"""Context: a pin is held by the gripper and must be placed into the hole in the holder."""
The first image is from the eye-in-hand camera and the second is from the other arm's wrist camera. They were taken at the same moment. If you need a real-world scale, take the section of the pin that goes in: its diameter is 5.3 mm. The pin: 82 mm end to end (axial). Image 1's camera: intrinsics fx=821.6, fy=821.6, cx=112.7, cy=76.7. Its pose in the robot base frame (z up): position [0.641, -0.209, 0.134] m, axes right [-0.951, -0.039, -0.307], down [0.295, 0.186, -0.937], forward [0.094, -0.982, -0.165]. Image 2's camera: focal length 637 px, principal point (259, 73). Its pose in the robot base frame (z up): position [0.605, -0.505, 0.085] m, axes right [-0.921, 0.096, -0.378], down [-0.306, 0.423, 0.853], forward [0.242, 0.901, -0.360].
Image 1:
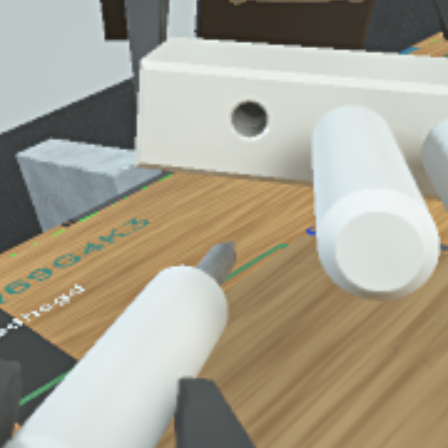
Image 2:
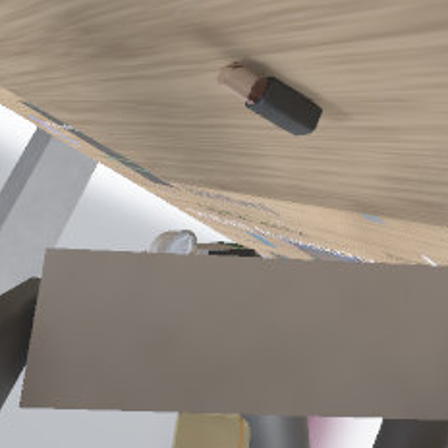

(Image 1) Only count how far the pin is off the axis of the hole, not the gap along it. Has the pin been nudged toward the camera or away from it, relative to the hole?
Away from it

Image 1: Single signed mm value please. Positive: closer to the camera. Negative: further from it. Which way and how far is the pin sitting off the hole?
-24

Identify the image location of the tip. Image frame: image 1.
(232, 243)

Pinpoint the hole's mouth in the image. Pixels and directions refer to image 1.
(249, 120)

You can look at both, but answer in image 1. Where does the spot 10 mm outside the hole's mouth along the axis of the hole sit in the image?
(246, 132)

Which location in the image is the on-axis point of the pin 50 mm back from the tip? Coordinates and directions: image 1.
(146, 362)

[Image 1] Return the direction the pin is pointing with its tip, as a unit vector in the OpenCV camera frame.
[0.37, -0.15, 0.92]

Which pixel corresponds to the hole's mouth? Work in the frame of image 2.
(187, 349)

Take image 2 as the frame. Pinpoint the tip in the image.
(190, 234)

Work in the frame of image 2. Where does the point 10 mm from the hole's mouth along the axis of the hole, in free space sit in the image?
(188, 351)

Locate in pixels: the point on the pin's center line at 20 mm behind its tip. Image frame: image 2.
(178, 249)

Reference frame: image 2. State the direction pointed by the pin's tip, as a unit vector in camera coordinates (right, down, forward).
[0.25, -0.41, -0.88]

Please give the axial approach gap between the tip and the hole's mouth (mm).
2 mm

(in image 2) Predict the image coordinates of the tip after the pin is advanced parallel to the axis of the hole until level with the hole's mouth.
(190, 232)

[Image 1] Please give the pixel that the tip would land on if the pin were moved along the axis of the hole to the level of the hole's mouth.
(233, 239)
